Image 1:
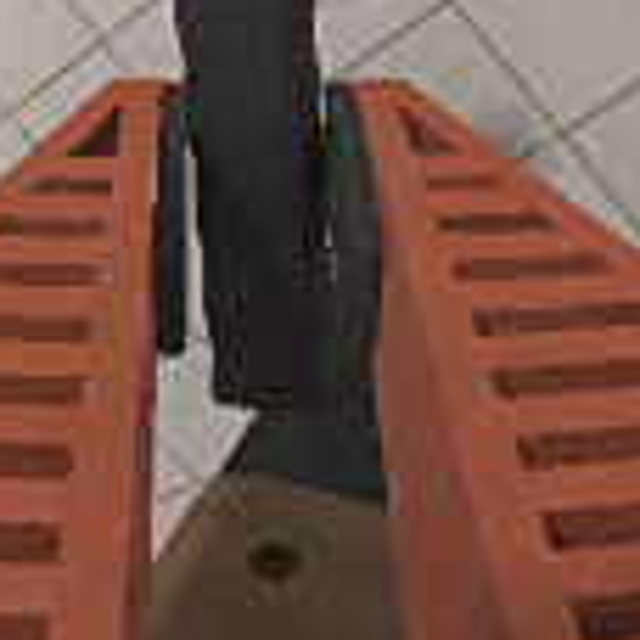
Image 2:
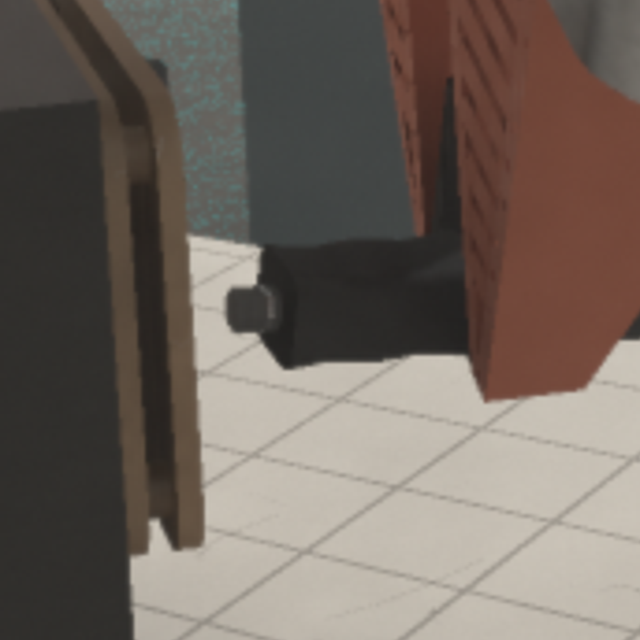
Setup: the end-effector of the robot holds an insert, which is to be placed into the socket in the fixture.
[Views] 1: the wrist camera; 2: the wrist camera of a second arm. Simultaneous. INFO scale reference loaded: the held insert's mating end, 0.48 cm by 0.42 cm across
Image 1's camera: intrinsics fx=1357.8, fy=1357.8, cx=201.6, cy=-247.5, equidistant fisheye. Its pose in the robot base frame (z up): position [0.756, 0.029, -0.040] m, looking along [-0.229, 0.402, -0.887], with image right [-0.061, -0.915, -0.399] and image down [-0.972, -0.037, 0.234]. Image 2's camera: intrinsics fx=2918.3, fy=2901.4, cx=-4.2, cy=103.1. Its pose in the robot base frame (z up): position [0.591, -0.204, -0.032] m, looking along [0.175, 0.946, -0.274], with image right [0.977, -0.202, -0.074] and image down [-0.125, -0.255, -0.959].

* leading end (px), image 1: [279, 417]
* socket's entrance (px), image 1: [274, 562]
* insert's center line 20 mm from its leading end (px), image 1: [265, 244]
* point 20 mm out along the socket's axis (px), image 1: [282, 422]
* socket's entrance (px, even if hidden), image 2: [104, 266]
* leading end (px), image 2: [231, 310]
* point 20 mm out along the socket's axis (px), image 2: [298, 243]
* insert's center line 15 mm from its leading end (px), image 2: [367, 300]
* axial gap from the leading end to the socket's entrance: 13 mm
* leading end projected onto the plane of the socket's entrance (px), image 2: [103, 325]
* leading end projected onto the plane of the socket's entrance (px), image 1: [275, 507]
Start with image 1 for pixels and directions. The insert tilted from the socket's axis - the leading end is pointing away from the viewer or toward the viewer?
toward
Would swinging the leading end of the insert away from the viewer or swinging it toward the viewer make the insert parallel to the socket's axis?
away
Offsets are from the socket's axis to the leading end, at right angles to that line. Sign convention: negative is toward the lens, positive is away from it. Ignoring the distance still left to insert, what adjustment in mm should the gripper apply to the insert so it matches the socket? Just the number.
-8
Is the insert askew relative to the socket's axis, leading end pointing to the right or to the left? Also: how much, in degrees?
6° right
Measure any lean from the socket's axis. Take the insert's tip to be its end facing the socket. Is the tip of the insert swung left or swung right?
It's swung right.
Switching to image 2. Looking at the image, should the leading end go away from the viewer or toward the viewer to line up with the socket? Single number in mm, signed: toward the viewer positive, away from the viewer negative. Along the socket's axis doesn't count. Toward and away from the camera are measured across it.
5
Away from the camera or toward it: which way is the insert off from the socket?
away
